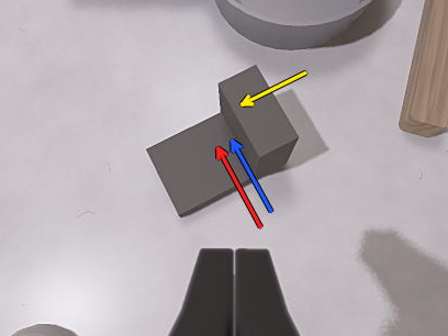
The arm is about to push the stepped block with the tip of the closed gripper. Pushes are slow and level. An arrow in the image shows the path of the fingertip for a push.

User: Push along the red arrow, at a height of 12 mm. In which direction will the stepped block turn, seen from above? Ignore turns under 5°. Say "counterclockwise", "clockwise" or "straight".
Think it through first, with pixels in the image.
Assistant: The push goes from (260, 226) to (218, 148).
In the image, it goes mostly up.
The center of mass is at (235, 140). Projected to the push's height, it's at (235, 145).
The push's line passes left of the center of mass.
Pushing up, left of the center of mass, turns it clockwise.
Answer: clockwise
